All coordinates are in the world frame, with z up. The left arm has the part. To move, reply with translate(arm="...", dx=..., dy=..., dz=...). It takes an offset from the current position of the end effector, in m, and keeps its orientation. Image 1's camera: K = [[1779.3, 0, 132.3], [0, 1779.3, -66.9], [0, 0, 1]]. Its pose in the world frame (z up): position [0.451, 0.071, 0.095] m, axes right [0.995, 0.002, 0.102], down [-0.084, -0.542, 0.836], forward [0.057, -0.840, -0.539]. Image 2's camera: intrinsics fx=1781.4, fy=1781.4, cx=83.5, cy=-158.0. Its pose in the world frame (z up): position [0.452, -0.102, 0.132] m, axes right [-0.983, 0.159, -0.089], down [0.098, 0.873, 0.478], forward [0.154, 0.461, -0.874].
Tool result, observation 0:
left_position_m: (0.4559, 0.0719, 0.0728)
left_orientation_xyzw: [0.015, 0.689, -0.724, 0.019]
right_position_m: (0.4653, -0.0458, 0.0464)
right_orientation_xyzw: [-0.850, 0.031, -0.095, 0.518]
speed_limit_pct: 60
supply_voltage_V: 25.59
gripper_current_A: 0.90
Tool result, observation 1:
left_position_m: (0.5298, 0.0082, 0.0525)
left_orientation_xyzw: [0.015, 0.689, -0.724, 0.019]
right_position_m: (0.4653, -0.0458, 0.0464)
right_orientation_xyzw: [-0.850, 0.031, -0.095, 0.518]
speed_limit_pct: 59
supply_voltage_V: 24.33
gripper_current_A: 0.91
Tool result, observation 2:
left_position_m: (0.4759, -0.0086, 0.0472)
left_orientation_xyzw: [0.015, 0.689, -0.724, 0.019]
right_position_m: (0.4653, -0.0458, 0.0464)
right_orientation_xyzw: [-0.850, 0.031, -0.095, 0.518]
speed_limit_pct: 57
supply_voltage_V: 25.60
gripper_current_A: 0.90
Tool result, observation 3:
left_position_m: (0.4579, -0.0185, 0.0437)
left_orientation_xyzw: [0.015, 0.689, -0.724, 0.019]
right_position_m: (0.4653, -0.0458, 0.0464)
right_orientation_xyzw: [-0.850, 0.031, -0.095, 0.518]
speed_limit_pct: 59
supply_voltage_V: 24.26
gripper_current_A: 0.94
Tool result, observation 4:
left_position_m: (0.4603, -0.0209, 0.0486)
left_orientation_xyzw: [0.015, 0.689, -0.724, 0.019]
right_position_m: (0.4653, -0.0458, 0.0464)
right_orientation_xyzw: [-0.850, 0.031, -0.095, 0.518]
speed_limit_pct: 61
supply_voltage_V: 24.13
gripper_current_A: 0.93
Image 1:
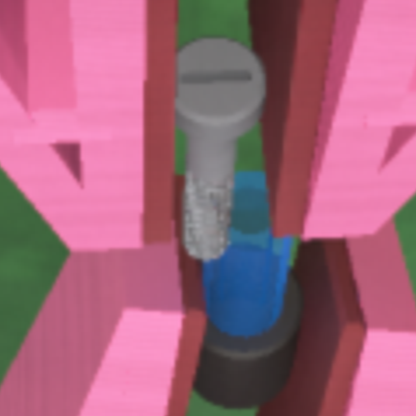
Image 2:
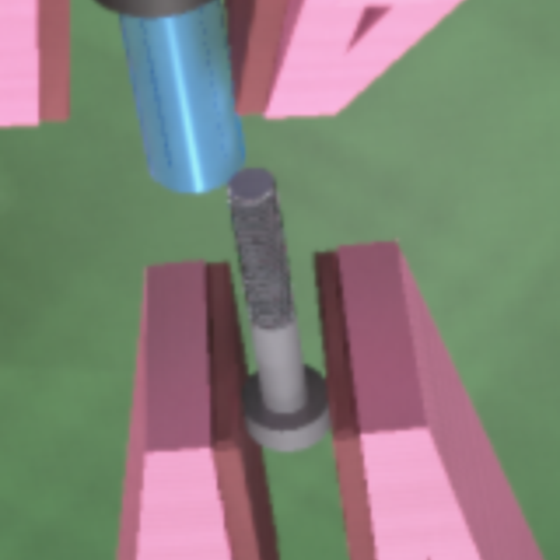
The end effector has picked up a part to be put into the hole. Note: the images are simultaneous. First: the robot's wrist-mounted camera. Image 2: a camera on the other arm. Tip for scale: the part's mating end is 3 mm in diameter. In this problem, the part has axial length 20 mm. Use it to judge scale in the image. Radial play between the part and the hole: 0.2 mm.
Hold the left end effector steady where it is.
translate(arm="left", dx=0.0000, dy=0.0000, dz=0.0000)
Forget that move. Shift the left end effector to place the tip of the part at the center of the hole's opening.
translate(arm="left", dx=0.0032, dy=-0.0005, dz=-0.0019)
